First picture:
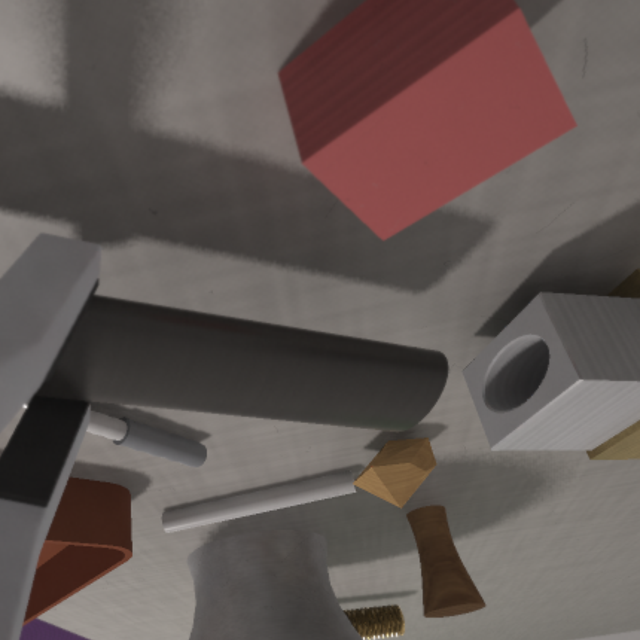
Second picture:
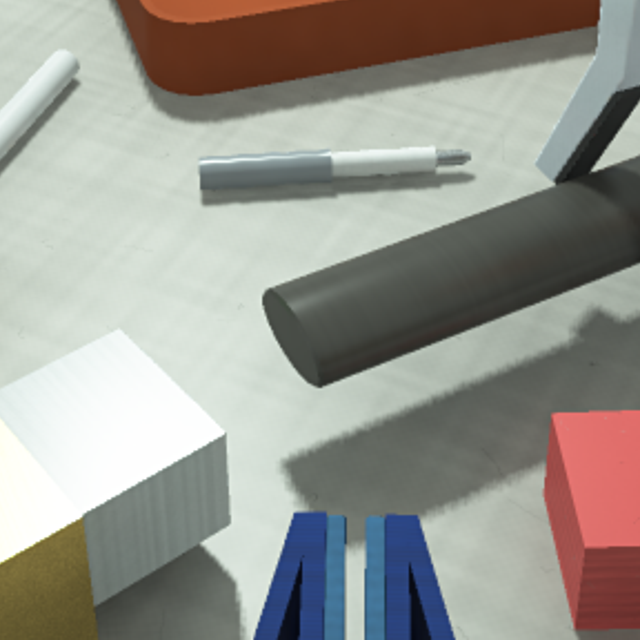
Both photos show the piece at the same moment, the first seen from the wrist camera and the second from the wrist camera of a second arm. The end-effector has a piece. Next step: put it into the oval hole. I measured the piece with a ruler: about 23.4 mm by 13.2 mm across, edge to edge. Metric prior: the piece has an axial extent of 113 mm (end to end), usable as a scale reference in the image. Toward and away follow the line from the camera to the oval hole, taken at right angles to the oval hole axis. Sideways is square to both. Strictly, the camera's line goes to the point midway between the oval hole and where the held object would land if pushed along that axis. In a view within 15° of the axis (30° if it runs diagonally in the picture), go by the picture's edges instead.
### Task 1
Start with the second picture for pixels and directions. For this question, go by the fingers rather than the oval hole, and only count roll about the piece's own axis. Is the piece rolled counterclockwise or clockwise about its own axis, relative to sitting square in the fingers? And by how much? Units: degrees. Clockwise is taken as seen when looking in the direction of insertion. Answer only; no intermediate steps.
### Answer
Clockwise, 11°

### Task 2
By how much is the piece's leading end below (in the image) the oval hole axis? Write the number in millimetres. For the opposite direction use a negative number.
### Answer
-3.5

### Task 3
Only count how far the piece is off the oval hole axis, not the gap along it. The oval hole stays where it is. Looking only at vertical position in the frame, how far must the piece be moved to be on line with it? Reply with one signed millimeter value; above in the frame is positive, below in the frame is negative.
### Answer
-3.5 mm

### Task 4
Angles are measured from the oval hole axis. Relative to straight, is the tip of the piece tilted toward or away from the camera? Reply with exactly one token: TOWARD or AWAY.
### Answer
AWAY

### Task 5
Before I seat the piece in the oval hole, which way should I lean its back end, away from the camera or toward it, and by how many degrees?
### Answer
Away from the camera, by 6 degrees.

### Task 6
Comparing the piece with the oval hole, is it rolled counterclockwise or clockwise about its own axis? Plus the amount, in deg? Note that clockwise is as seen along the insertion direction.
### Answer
Counterclockwise, 7°

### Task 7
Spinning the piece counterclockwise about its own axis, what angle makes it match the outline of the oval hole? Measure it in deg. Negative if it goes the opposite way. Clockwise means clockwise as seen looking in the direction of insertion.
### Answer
-7

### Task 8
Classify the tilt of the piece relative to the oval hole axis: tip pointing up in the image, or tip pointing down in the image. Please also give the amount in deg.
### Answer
Up, 7°

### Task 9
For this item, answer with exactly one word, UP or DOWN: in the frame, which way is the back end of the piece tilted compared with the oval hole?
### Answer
DOWN

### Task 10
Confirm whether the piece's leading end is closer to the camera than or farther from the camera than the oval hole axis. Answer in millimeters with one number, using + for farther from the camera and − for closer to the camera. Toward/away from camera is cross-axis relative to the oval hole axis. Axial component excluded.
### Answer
-3.5

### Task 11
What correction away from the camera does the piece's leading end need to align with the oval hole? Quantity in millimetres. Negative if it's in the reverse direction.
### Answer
3.5
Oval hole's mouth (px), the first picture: (513, 374)
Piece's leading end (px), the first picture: (416, 392)
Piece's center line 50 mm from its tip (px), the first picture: (200, 364)
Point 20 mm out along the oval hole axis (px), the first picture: (436, 372)
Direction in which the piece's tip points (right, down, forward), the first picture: [0.92, 0.13, 0.38]
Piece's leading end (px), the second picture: (289, 338)
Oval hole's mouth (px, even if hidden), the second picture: (175, 423)
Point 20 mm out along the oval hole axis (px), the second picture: (264, 374)
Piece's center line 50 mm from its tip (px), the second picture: (513, 255)
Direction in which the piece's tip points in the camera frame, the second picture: [-0.89, 0.27, -0.36]
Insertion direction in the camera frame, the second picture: [-0.81, 0.35, -0.48]
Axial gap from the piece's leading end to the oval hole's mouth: 26.3 mm
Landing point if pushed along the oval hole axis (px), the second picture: (172, 402)
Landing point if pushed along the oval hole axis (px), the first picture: (520, 394)

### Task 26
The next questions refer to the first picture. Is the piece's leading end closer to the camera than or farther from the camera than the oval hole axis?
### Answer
Closer

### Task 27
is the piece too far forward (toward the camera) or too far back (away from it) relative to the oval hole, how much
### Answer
too far forward, 2.3 mm
